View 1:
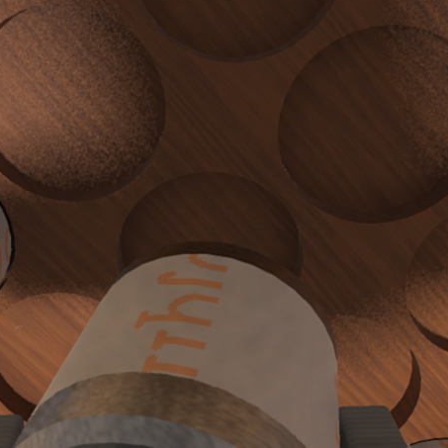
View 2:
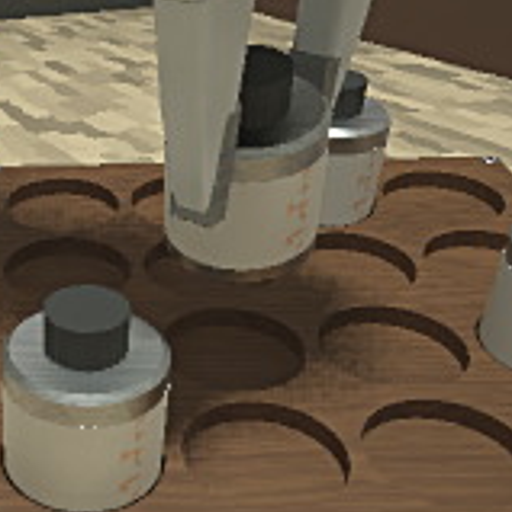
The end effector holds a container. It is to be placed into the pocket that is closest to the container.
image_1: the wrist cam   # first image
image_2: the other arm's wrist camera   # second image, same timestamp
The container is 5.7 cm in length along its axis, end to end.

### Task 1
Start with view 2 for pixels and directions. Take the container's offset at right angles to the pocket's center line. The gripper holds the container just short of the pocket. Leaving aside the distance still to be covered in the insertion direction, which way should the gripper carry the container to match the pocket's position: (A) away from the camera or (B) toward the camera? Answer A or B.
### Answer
B

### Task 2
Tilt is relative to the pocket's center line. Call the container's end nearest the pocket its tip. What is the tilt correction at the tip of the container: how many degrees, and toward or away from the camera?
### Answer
10° toward the camera

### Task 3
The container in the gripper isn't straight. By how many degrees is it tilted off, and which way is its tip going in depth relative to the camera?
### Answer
10°, tip away from the camera

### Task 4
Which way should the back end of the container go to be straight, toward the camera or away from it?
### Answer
Away from the camera, by 10°.

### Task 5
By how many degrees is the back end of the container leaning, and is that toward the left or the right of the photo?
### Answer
3°, toward the left.

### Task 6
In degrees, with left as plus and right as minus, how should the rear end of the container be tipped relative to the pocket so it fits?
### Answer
-3°

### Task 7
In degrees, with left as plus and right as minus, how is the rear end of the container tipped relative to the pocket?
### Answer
+3°

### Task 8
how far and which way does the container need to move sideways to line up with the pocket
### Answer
3 mm right

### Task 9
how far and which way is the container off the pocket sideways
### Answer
3 mm left

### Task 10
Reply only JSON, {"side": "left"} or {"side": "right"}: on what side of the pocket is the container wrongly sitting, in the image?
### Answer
{"side": "left"}
